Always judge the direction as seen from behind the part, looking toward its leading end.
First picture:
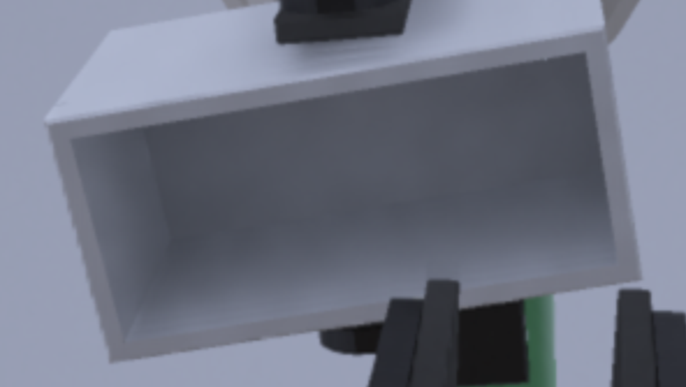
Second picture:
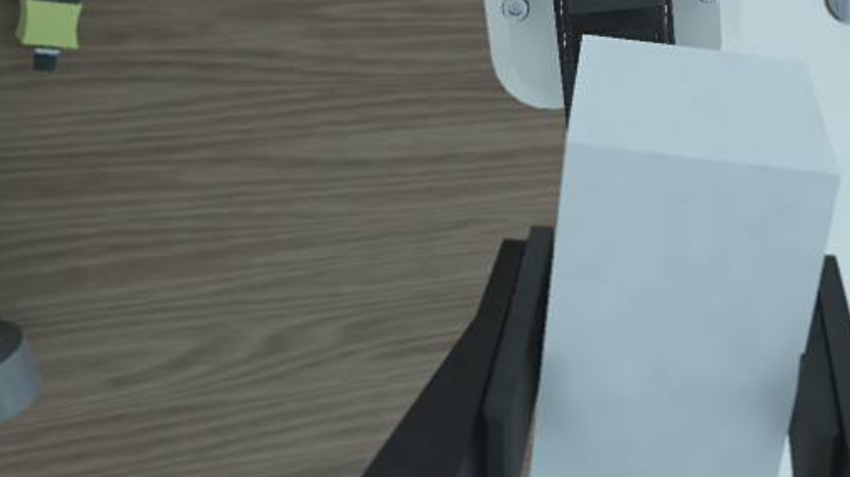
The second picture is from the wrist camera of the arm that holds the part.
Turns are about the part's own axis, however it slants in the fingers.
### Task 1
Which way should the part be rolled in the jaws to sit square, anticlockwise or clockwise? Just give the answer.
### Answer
Anticlockwise
